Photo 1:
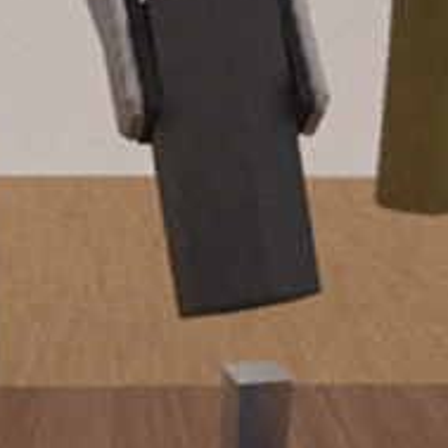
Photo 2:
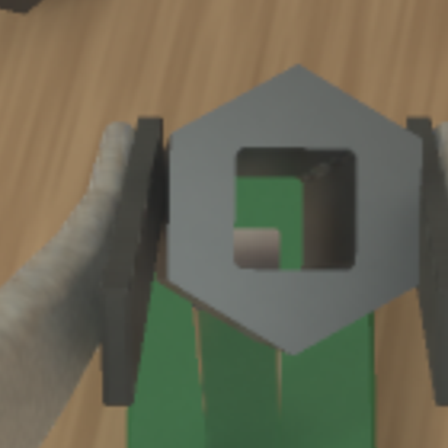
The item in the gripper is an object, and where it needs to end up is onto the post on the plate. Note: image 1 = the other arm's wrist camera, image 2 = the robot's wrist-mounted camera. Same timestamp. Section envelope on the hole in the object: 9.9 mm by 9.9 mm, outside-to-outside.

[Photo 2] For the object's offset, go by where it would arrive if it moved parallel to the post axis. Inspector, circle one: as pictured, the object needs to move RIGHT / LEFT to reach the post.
Left

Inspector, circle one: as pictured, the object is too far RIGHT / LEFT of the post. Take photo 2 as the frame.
Right

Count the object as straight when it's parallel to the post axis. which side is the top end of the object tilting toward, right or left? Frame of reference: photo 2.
right

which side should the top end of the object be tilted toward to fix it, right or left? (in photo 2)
left

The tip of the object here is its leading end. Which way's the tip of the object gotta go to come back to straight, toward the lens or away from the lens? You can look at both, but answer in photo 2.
Toward

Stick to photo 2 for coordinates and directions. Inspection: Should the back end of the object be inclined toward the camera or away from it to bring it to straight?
The back end should be inclined 23° away from the camera.

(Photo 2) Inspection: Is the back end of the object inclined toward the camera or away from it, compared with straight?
The back end is inclined 23° toward the camera.
